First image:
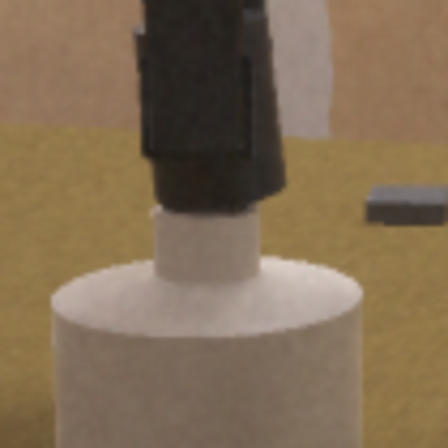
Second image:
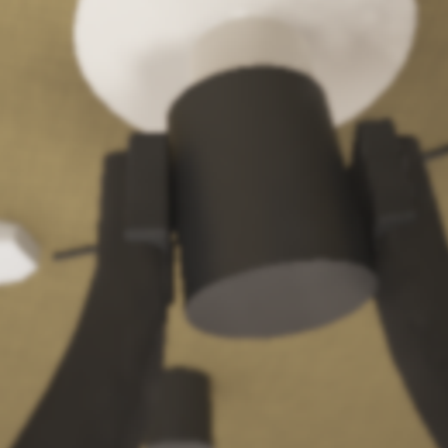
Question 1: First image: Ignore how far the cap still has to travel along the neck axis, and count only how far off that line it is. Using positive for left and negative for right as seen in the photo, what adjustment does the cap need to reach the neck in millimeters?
+2.5 mm

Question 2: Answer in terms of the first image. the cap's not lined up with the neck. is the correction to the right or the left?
to the left

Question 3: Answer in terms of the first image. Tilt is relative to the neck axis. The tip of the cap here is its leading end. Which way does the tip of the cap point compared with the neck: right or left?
Right

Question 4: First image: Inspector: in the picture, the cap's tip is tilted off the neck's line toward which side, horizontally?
Right

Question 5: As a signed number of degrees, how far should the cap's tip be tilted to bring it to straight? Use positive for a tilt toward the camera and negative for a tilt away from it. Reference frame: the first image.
+3°

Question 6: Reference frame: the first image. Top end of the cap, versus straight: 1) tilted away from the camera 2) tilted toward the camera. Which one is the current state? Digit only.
2

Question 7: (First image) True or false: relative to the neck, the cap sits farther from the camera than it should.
True

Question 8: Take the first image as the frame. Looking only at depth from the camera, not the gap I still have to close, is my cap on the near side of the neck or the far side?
It's on the far side.

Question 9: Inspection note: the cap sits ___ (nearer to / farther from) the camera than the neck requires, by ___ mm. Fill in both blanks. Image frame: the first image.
Farther from, 0.9 mm
